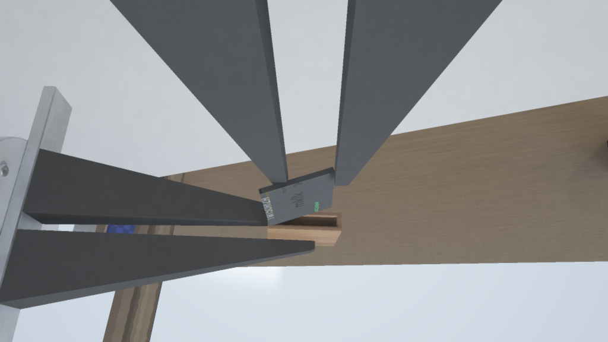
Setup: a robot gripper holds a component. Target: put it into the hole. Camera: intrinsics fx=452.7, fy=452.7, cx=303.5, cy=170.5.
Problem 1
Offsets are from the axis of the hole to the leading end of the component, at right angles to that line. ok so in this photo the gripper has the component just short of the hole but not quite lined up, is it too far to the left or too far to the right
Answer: too far to the left

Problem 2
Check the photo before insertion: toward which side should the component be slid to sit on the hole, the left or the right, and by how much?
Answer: The right, 2.4 mm

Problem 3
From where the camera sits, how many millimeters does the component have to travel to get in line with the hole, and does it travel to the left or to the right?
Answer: 2.4 mm, to the right

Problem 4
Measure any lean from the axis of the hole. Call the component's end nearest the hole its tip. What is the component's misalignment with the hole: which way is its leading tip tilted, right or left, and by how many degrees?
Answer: Right, 5.7 degrees

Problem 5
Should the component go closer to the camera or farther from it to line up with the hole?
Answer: Farther

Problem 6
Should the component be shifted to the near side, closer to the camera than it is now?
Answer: No

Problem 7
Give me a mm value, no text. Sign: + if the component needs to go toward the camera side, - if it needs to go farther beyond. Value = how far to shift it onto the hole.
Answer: -2.3

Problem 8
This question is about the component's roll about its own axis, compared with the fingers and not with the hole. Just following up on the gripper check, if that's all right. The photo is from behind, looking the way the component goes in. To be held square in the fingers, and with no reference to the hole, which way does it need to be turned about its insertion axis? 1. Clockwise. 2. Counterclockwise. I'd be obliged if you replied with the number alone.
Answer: 1

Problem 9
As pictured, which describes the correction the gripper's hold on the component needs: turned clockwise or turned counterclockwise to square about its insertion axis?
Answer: It needs to be turned clockwise.

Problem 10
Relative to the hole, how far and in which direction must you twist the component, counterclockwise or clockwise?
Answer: Twist it 18.1° clockwise.
